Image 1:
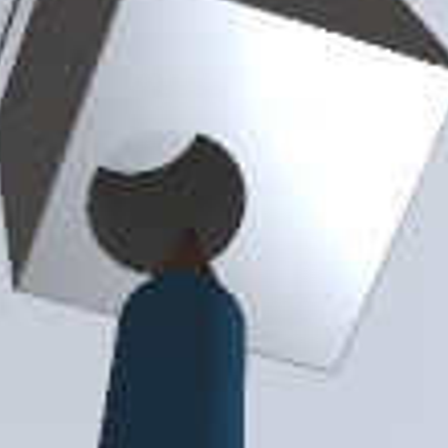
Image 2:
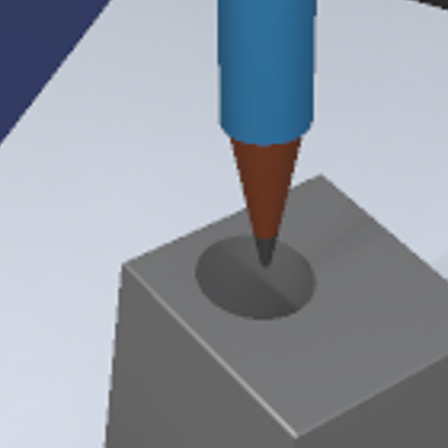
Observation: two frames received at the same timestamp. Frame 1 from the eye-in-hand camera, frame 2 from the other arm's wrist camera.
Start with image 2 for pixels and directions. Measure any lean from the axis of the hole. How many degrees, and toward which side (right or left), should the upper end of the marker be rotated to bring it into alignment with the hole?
9° to the right
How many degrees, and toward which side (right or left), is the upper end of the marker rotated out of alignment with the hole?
9° to the left
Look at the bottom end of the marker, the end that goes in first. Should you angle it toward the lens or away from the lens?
away
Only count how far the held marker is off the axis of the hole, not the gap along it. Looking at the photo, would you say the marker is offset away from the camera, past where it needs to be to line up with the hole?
No
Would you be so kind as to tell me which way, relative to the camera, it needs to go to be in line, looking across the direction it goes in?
Away from the camera
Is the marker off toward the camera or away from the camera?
toward the camera
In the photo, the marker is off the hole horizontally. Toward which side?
The right side
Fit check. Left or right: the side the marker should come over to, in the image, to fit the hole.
Left
